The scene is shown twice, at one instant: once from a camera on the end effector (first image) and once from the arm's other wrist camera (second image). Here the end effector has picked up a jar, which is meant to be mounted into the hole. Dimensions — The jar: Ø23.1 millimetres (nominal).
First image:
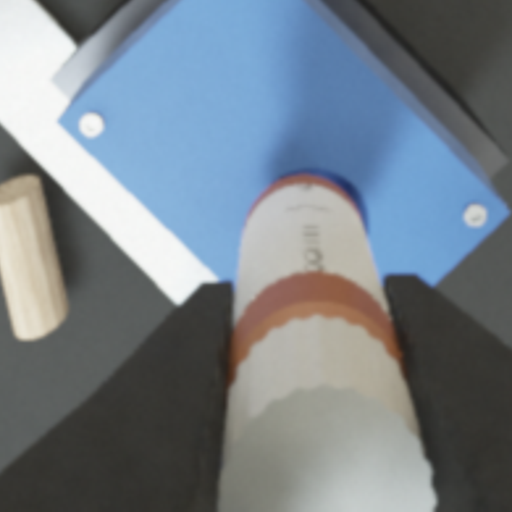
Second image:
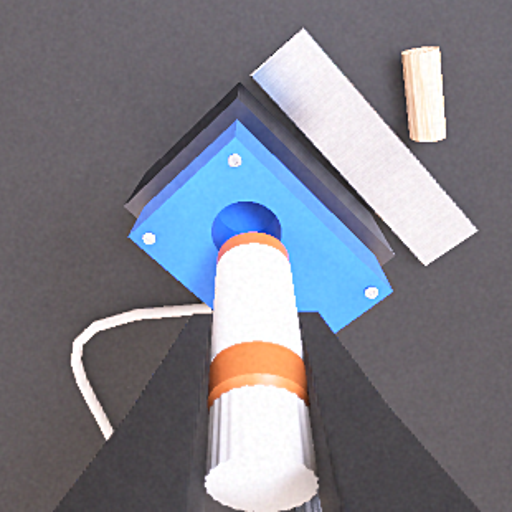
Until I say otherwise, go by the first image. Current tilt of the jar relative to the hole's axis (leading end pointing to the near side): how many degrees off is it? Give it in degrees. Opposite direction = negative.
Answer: -10
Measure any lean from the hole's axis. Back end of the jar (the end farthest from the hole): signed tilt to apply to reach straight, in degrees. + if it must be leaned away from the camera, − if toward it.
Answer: 10°
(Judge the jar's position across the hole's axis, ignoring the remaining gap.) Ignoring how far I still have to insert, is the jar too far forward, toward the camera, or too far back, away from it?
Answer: It's too far forward.
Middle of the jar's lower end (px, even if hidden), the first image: (302, 233)
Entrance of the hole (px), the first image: (310, 225)
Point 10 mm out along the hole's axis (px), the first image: (314, 258)
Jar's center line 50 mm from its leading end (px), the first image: (320, 432)
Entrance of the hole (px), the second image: (246, 233)
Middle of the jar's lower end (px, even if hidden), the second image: (252, 255)
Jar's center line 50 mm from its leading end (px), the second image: (259, 430)
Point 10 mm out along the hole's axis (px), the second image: (246, 250)
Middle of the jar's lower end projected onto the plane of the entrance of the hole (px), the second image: (252, 241)
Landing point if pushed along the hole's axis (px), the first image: (300, 209)
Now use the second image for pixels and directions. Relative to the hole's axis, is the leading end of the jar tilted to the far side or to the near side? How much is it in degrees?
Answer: Near side, 10 degrees
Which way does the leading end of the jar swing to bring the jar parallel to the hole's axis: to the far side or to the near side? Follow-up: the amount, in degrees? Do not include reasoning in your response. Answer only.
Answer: Far side, 10 degrees
